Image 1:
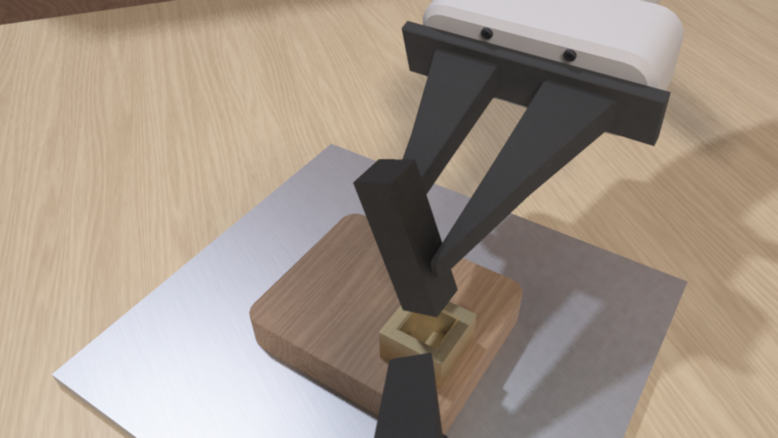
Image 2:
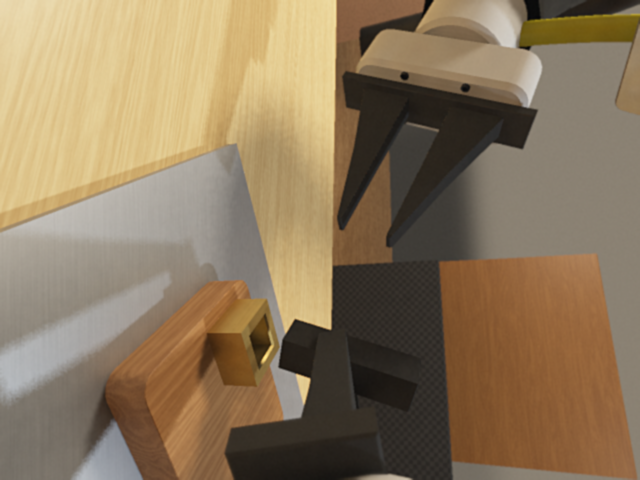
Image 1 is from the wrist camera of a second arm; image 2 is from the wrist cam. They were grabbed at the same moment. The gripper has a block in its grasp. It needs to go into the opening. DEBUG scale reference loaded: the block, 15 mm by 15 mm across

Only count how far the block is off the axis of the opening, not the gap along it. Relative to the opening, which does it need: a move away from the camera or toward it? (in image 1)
toward
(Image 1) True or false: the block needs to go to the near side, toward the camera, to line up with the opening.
True
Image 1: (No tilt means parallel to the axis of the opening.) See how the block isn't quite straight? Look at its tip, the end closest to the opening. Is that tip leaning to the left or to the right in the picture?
Right
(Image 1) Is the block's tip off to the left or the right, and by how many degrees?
The right, 18°
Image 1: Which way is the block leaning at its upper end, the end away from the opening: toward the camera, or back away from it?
Back away from it
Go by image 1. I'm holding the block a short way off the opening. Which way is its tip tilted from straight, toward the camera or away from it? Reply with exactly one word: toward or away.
toward
